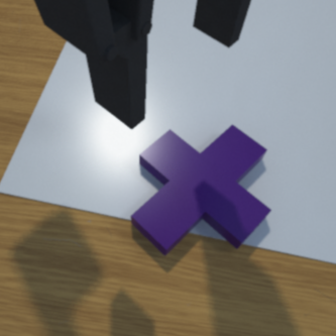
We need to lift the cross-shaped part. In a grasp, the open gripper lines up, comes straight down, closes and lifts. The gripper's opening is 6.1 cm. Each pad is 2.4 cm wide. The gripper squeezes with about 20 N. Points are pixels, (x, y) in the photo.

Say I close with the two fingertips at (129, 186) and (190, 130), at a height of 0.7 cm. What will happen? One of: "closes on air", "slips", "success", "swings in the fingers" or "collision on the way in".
success
